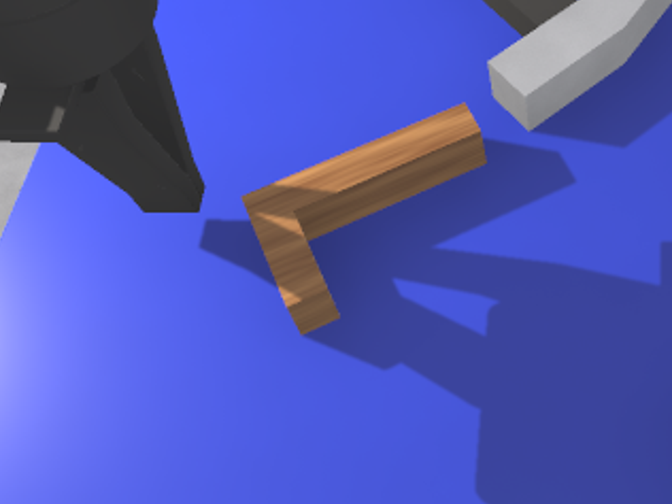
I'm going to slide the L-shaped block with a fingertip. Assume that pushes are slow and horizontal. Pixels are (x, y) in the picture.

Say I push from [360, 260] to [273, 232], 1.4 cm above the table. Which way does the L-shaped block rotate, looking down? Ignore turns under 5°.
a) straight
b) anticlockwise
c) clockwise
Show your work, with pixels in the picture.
In the picture, it goes mostly left.
The center of mass is at [348, 205].
The push's line passes below the center of mass.
Pushing left, below the center of mass, turns it clockwise.
Answer: c
